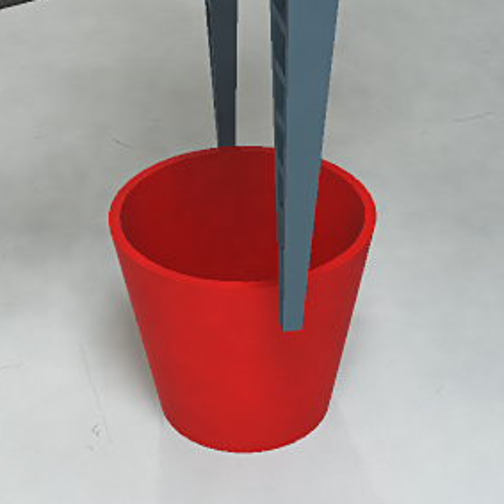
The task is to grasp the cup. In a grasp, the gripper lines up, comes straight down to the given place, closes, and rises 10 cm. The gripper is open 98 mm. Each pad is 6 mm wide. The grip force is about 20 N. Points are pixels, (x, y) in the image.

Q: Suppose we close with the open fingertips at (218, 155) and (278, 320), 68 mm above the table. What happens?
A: It's held firmly, and lifts cleanly.
